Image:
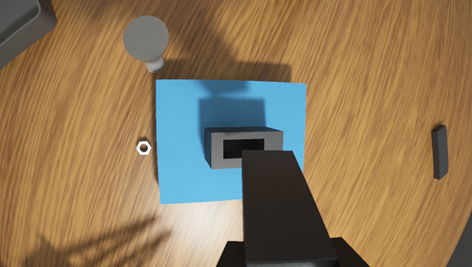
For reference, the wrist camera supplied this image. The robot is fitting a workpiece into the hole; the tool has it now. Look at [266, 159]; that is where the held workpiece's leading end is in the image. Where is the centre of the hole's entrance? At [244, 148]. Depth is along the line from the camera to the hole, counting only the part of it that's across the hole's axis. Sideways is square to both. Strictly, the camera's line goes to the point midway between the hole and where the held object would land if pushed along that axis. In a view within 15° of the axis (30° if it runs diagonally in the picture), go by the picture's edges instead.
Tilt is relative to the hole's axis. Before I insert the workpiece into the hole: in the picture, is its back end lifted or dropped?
Dropped
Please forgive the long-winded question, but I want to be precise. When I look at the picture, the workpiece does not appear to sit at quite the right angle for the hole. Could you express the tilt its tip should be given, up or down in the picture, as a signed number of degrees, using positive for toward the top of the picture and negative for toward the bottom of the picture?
-19°
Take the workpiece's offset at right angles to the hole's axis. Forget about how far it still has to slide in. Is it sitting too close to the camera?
No
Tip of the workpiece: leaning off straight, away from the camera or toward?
Away
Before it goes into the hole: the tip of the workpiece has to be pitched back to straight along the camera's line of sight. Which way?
Toward the lens
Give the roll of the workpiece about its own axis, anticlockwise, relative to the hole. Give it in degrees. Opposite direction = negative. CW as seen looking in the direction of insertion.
2
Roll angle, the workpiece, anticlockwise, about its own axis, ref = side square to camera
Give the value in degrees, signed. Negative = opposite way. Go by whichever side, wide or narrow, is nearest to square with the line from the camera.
-15
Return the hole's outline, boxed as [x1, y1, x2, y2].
[223, 138, 264, 159]
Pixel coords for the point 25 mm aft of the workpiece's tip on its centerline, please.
[270, 179]
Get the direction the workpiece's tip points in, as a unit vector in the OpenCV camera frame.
[0.01, -0.35, 0.94]
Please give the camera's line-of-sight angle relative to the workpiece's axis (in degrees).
27
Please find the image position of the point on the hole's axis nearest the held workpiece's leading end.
[259, 158]
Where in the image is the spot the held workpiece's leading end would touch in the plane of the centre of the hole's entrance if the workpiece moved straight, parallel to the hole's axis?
[250, 150]
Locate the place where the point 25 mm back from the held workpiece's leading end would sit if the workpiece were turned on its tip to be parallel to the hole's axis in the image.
[282, 169]
